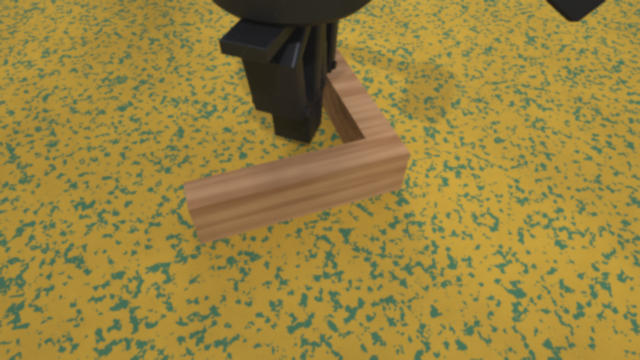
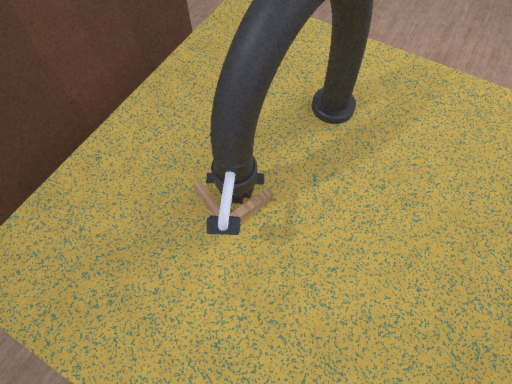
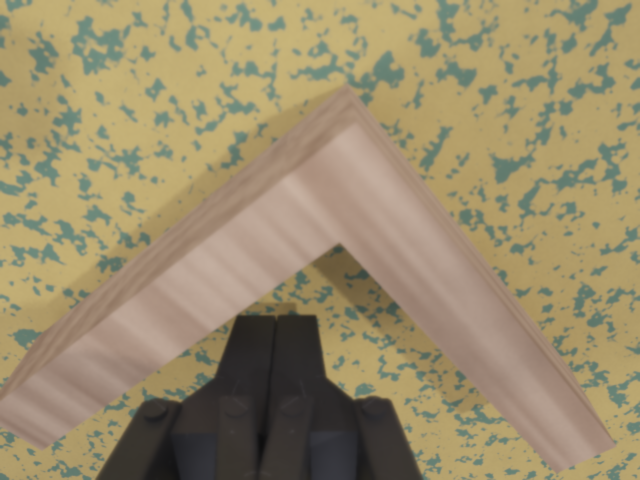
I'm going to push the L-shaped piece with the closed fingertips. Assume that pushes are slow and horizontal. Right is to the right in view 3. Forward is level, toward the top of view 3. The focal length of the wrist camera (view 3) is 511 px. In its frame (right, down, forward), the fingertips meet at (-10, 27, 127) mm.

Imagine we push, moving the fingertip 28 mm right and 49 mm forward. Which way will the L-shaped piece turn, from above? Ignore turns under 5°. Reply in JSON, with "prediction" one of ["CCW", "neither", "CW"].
{"prediction": "neither"}
